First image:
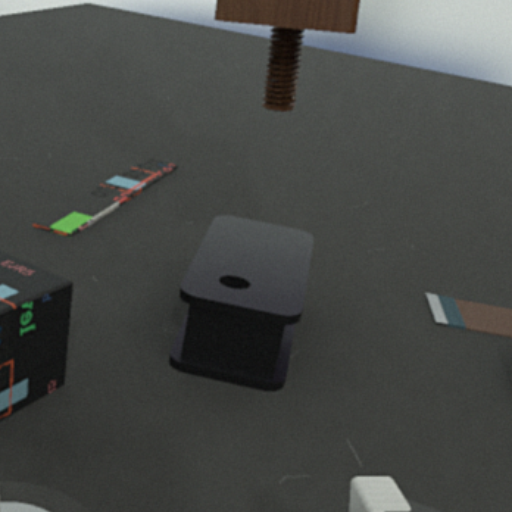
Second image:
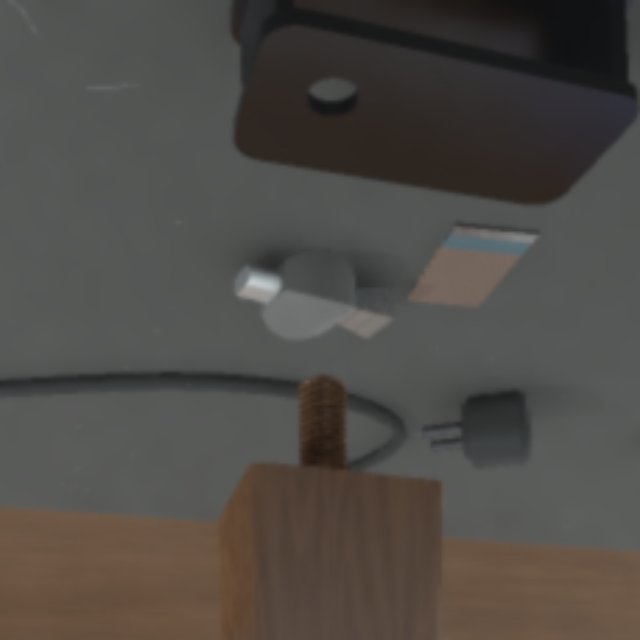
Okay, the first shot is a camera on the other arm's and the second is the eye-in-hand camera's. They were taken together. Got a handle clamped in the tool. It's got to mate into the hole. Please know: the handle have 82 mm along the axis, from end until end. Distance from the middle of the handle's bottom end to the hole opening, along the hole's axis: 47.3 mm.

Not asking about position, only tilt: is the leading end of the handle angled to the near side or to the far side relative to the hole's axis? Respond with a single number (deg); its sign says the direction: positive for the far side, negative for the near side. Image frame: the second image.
5
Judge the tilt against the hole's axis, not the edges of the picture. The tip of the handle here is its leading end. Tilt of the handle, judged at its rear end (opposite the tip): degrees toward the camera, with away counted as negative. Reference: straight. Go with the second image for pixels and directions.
5°
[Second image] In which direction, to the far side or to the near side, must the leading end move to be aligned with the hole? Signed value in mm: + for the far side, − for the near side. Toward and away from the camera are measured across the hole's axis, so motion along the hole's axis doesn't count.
-2
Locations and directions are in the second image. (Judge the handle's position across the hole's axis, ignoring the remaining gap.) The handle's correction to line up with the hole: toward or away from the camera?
Toward
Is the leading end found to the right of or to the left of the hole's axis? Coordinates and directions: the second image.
Left
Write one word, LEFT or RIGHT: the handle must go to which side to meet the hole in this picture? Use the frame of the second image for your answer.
RIGHT
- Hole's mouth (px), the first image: [234, 282]
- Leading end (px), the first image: [278, 107]
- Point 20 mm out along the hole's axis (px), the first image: [248, 211]
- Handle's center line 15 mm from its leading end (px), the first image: [286, 40]
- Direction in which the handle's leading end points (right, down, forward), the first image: [-0.06, 0.86, 0.51]
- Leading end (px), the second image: [322, 385]
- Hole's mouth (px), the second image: [333, 98]
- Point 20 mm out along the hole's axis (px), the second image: [336, 216]
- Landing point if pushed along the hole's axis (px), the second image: [314, 105]
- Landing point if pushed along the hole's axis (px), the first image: [242, 287]
